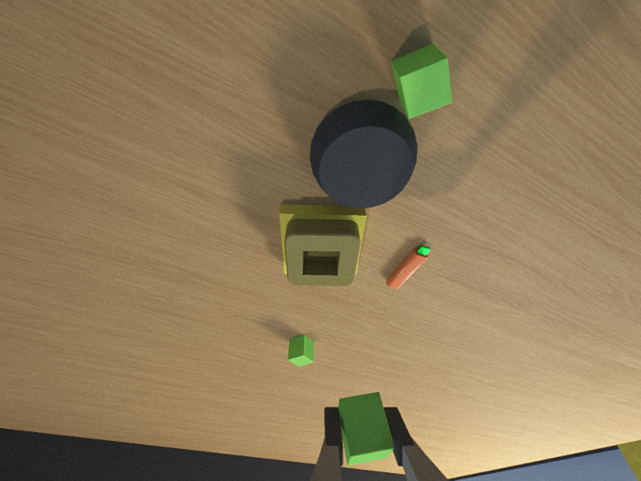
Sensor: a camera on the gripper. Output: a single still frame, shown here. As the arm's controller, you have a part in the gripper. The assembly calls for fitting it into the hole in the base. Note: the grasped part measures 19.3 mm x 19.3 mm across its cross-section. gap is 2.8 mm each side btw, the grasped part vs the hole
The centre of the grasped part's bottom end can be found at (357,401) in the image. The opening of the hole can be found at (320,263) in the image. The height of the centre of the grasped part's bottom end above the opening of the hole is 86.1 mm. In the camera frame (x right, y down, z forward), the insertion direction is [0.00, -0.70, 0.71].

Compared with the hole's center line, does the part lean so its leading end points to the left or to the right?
left
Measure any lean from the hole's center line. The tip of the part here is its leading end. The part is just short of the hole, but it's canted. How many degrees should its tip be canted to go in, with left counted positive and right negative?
-9°
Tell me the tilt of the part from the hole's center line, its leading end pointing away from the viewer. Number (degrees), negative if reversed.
-1
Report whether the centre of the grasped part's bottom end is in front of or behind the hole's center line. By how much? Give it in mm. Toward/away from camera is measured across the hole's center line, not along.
behind, 5.1 mm
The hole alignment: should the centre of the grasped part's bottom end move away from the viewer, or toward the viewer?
toward
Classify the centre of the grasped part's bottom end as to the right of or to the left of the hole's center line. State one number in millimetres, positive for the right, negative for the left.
+17.8
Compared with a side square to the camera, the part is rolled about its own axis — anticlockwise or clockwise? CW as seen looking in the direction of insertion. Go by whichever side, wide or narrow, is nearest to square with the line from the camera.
clockwise
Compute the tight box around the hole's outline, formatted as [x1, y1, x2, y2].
[302, 250, 340, 275]
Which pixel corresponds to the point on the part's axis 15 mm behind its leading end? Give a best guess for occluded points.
(365,436)
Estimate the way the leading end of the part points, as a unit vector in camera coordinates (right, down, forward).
[-0.16, -0.70, 0.70]
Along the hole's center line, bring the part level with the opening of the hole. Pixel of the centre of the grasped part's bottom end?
(346,267)
